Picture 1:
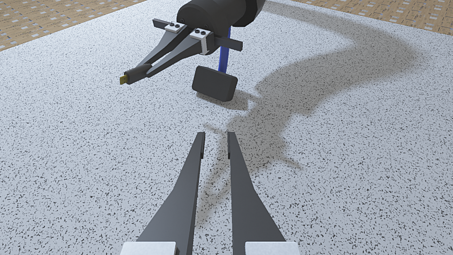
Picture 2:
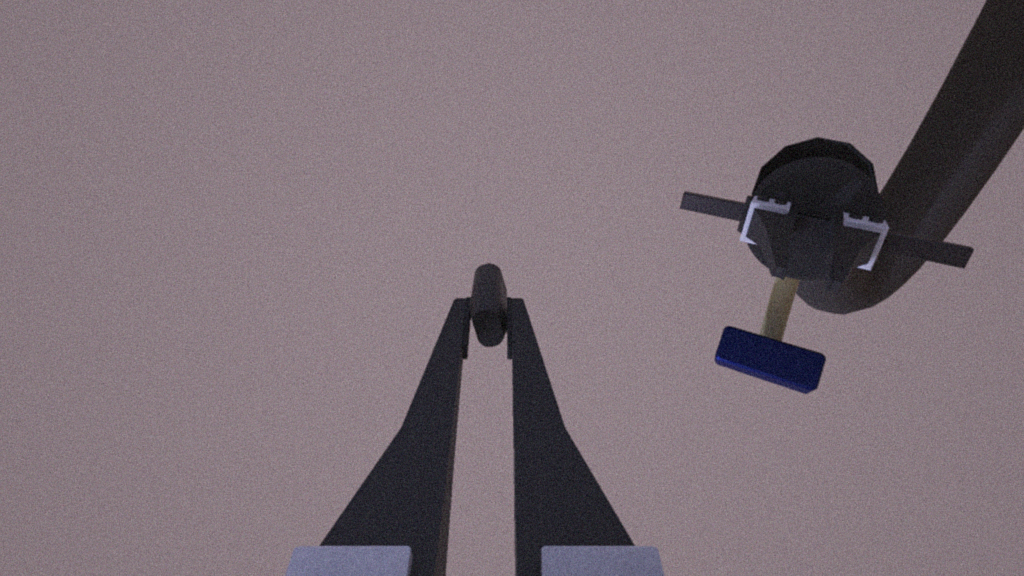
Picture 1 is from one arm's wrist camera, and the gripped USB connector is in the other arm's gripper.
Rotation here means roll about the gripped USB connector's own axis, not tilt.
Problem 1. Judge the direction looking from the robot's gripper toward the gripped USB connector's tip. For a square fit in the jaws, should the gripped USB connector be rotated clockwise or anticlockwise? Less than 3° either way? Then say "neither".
Clockwise
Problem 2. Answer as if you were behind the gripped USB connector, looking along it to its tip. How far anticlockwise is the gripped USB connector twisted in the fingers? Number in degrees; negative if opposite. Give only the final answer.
15
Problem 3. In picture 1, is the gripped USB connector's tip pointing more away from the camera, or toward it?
Toward
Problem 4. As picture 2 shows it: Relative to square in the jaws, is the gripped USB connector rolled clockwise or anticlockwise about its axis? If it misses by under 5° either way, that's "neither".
Anticlockwise
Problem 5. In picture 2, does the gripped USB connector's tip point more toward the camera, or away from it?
Away
